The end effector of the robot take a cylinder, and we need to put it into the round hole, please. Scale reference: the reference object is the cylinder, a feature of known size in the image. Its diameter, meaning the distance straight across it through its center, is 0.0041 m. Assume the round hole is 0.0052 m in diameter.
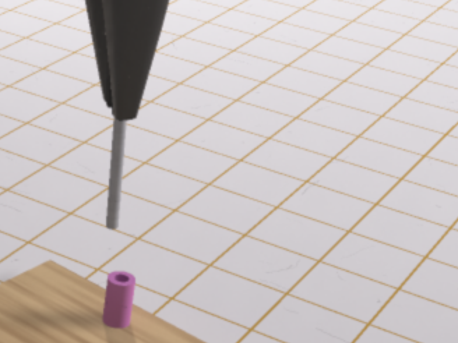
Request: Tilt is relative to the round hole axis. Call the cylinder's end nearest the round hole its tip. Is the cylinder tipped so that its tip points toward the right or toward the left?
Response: Its tip points toward the right.

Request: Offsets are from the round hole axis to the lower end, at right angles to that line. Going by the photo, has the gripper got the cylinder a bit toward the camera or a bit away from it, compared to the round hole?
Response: A bit toward the camera, 4.5 mm.

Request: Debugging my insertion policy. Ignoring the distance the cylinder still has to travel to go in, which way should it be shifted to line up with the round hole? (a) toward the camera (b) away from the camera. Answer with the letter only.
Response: b

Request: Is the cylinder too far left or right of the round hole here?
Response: left

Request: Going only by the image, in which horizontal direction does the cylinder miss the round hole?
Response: Leftward
